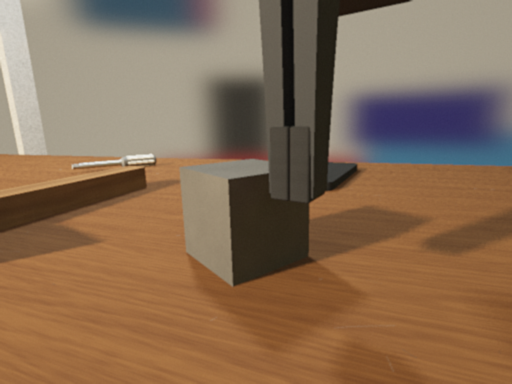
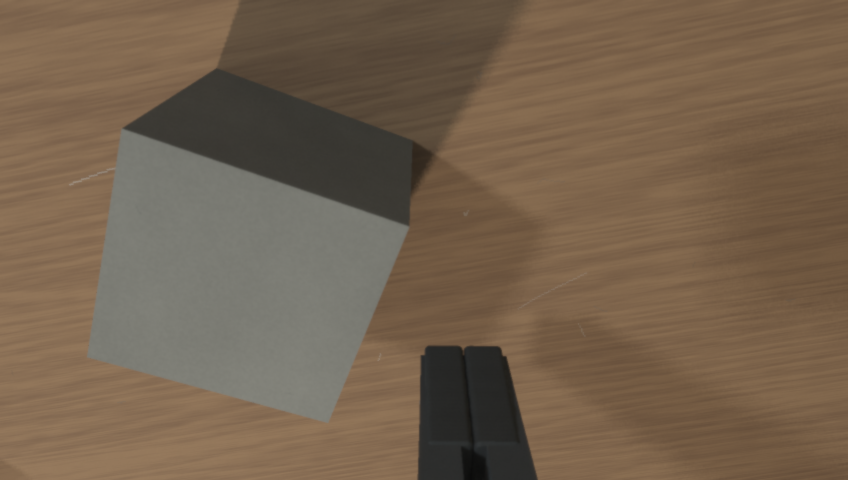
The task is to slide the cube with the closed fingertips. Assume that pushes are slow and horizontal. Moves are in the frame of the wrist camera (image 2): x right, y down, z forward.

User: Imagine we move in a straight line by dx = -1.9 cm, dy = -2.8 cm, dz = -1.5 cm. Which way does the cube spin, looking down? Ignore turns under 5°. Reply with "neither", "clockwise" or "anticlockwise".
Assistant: anticlockwise

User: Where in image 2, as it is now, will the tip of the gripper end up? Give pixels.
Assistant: (361, 244)

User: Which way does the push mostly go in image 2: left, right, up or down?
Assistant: up

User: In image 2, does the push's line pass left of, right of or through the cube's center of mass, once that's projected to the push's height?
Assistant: Right of it
